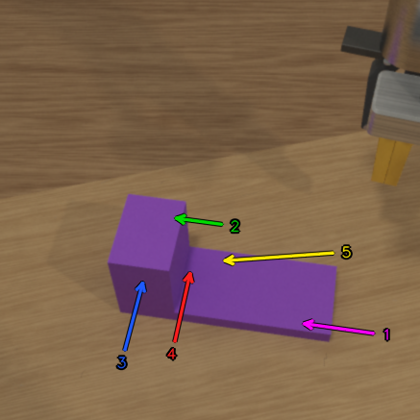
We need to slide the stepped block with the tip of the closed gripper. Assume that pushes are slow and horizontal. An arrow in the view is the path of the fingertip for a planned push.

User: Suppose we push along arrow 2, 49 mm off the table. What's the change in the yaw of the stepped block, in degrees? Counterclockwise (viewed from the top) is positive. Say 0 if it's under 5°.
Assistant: 15
